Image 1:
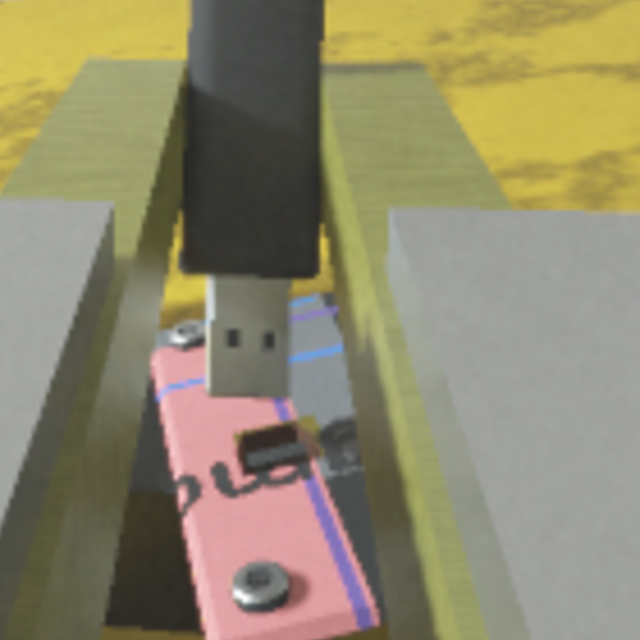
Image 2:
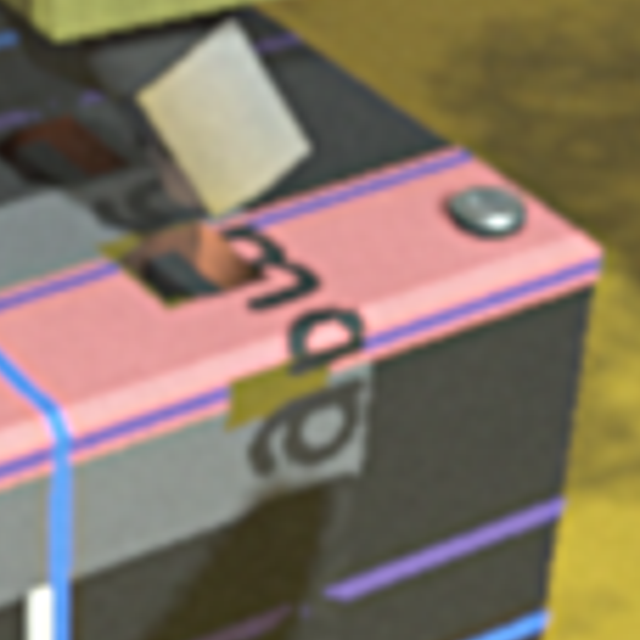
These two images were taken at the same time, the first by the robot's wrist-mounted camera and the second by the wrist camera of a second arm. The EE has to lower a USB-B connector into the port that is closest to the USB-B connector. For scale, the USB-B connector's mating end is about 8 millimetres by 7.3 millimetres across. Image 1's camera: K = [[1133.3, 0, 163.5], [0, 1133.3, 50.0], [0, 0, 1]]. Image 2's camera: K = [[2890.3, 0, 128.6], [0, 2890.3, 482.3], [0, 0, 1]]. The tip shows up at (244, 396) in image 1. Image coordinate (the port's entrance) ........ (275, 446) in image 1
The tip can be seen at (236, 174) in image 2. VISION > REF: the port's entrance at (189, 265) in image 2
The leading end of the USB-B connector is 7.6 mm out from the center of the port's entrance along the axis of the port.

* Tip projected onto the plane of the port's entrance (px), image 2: (230, 274)

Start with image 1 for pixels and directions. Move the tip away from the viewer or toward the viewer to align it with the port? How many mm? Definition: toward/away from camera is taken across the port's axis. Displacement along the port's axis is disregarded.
Away, 1.9 mm

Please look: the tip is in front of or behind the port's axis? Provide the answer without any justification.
In front
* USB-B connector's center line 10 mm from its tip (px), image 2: (162, 53)
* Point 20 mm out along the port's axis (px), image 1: (242, 273)
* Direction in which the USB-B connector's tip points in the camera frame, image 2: [0.48, 0.69, 0.53]

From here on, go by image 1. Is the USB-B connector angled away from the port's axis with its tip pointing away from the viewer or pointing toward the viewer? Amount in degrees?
Toward, 28 degrees

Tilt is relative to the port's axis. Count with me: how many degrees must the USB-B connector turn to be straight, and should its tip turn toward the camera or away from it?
28 degrees, away from the camera.
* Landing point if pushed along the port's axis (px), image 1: (256, 461)

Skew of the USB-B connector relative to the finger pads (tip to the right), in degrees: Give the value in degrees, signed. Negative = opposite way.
-1
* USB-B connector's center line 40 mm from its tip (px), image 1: (254, 18)
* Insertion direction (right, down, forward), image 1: [0.19, 0.95, 0.23]
